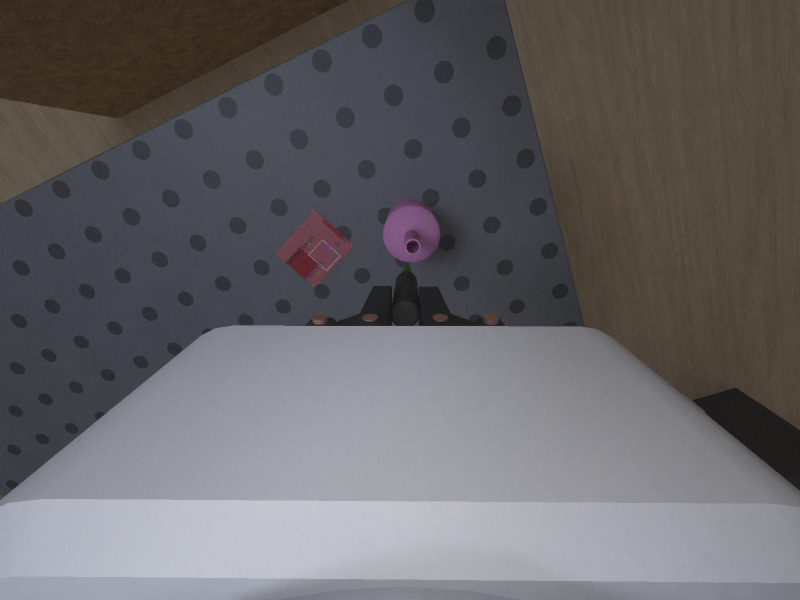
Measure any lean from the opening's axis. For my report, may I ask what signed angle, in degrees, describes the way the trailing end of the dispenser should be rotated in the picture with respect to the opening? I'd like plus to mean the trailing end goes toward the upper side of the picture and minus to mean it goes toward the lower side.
-3.5°
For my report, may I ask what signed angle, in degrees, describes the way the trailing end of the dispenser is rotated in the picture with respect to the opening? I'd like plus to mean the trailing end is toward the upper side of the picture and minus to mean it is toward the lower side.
+3.5°
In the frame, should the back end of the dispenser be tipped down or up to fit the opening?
down
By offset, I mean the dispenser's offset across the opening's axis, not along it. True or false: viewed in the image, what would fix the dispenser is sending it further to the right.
True
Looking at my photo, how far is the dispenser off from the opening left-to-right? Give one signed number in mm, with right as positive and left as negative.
-4.6 mm
